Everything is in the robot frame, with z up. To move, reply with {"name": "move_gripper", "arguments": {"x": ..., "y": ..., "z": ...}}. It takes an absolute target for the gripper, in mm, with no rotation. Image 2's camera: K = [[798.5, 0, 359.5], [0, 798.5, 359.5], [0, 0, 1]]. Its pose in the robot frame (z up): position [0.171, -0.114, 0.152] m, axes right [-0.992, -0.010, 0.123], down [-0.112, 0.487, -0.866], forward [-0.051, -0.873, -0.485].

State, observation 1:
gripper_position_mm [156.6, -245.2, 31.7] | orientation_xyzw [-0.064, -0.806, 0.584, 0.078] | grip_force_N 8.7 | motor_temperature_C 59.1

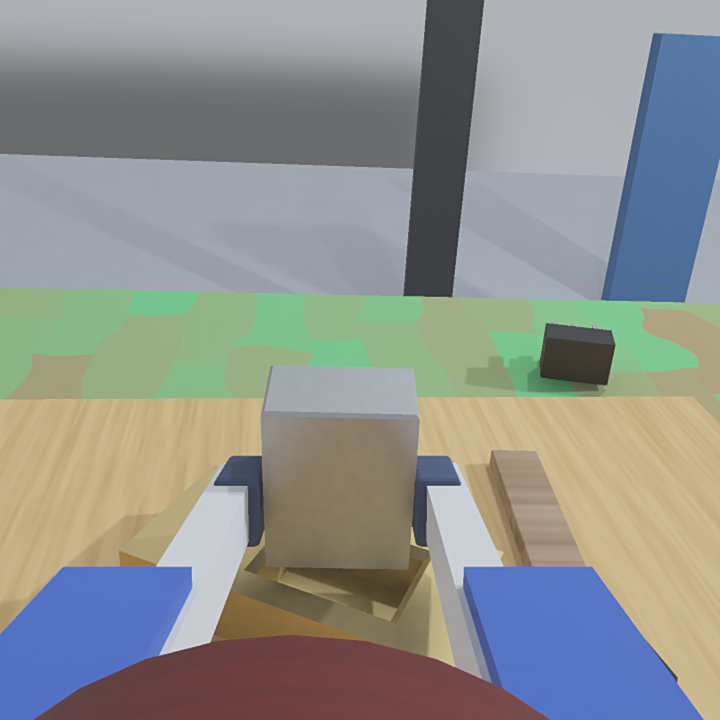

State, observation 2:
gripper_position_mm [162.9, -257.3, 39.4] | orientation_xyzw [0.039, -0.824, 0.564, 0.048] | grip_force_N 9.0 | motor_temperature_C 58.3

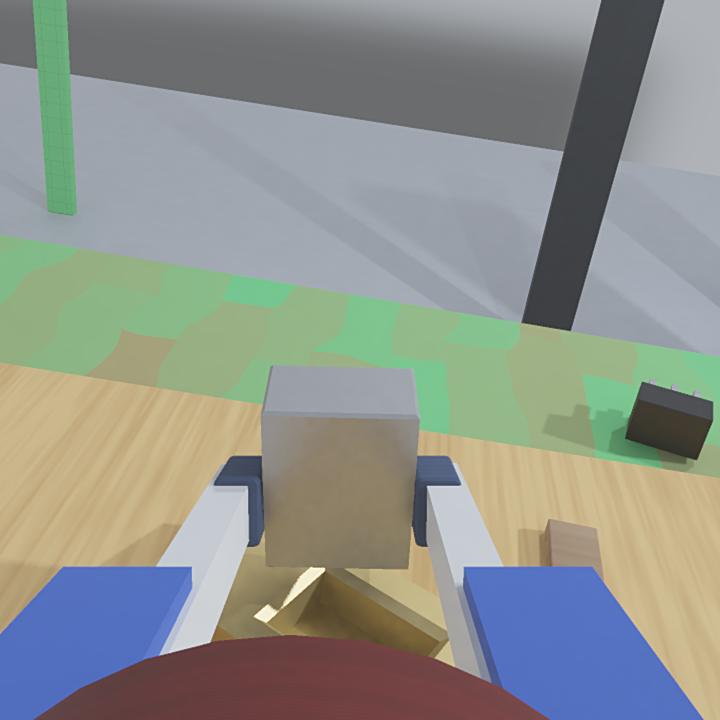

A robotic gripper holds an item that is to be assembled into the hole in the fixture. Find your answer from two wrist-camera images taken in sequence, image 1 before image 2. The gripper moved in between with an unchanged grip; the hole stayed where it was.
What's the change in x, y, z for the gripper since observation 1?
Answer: [6.3, -12.1, 7.7]
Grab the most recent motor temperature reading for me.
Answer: 58.3 C
